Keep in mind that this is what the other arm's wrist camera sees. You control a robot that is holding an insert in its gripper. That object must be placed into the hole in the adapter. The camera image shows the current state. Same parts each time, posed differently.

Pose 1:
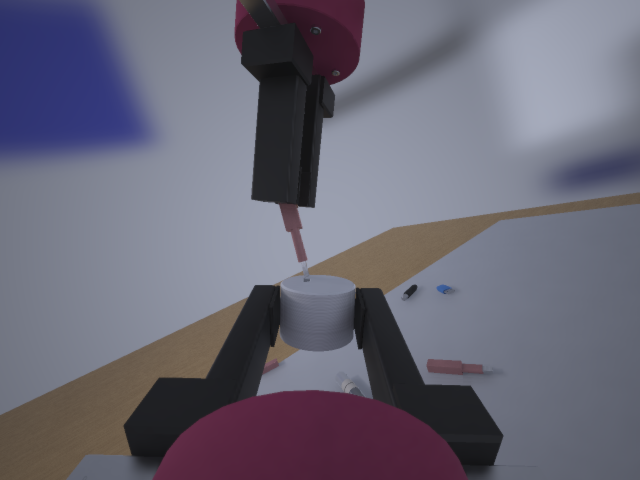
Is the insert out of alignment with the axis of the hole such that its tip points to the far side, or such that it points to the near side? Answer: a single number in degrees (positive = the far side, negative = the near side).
-8
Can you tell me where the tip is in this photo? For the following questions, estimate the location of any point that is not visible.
(307, 276)
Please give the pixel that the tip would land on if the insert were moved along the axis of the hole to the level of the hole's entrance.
(307, 278)
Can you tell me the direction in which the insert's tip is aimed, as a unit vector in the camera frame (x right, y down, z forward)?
[0.26, 0.96, -0.05]
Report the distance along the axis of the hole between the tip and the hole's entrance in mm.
0.9 mm

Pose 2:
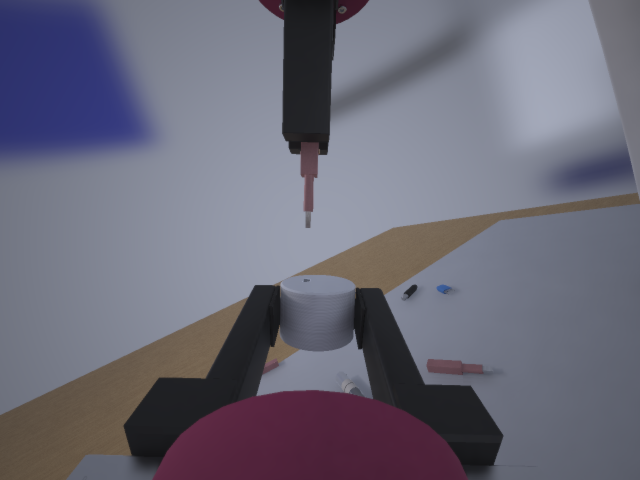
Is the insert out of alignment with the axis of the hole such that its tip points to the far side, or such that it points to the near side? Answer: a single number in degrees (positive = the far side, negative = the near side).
0
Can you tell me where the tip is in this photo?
(308, 227)
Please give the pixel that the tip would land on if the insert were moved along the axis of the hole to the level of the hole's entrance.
(306, 280)
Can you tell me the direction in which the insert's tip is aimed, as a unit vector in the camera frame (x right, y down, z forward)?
[-0.03, 1.00, 0.08]
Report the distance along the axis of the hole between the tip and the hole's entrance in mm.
28.2 mm

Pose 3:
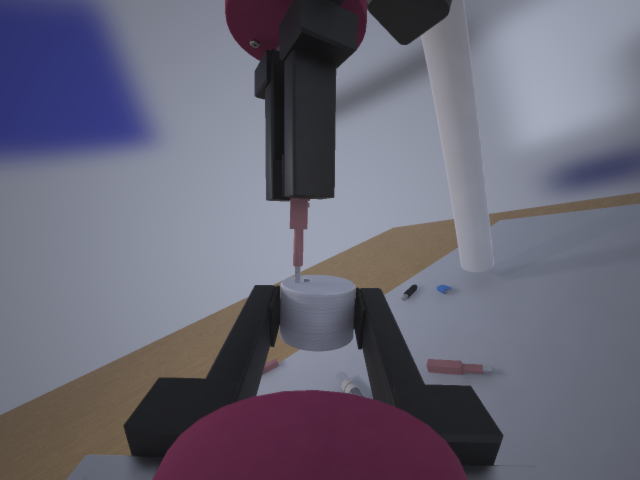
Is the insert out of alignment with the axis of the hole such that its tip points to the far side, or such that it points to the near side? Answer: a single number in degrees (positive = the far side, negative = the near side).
-3
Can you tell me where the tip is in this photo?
(297, 281)
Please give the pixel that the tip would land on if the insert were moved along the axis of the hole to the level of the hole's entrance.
(297, 282)
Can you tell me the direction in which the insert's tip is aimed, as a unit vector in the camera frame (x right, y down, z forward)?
[-0.03, 1.00, 0.04]
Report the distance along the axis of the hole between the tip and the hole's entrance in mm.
0.3 mm

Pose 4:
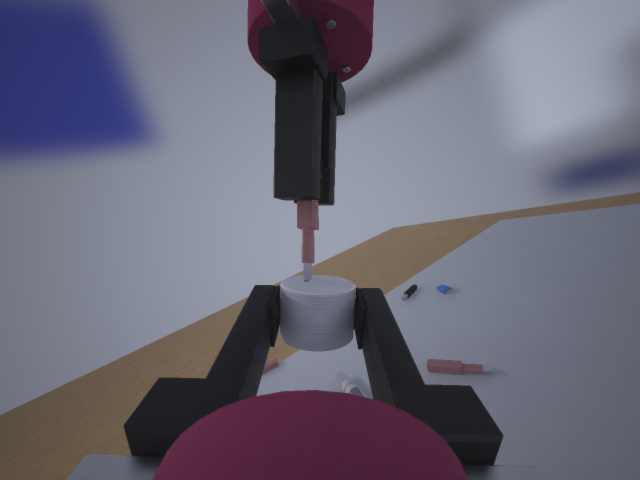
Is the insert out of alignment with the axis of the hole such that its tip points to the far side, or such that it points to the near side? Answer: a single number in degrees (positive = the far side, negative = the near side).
-11
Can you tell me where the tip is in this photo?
(308, 279)
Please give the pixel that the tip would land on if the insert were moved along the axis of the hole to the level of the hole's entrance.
(308, 281)
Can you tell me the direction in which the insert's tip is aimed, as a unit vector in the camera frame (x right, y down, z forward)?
[0.01, 0.99, -0.11]
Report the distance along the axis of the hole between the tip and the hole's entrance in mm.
0.8 mm

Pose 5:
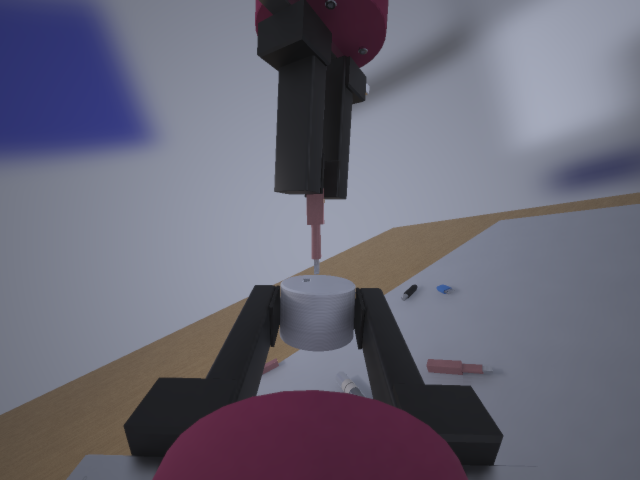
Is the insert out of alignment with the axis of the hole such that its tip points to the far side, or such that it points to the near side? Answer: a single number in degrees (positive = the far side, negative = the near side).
1
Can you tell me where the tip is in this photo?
(316, 273)
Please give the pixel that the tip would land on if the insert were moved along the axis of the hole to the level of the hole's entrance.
(316, 278)
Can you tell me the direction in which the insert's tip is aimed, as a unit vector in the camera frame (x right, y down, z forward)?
[0.02, 0.99, 0.11]
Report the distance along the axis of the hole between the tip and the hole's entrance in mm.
3.0 mm

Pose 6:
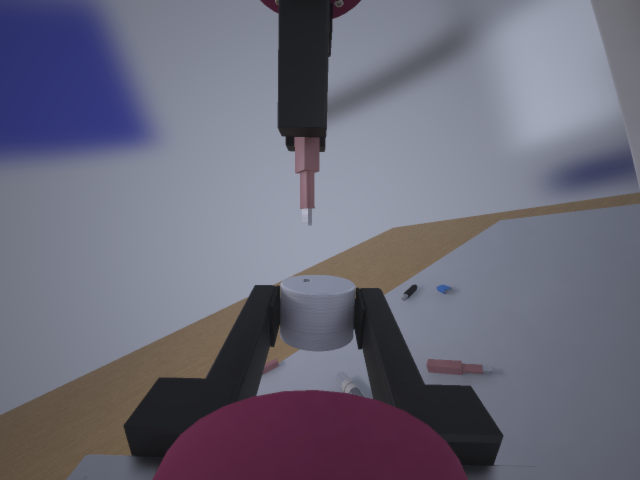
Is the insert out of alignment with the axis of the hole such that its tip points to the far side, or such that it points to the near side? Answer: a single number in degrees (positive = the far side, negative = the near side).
-1
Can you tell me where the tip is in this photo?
(307, 225)
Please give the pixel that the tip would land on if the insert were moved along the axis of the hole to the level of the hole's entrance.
(305, 281)
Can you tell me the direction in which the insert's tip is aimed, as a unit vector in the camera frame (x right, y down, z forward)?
[0.00, 1.00, 0.07]
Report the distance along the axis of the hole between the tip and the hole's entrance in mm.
29.6 mm

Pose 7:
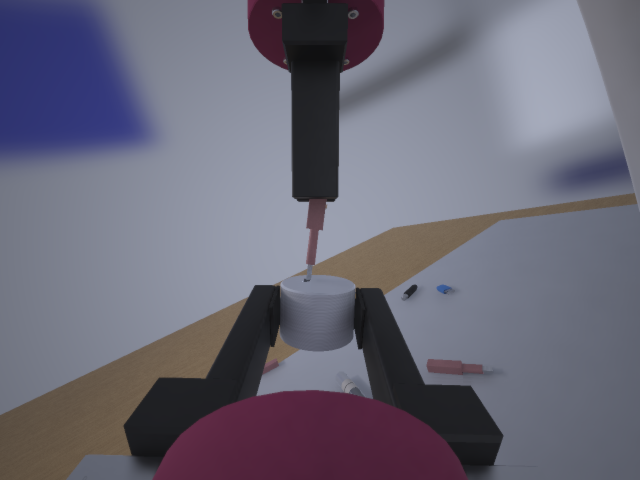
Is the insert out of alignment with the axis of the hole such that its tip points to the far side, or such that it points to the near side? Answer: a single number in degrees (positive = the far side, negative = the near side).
0
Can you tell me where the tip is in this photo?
(308, 278)
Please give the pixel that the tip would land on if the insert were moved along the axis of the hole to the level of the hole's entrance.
(308, 279)
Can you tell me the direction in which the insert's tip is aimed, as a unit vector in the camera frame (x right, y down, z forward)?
[-0.12, 0.99, 0.08]
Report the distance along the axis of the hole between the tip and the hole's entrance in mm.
0.6 mm
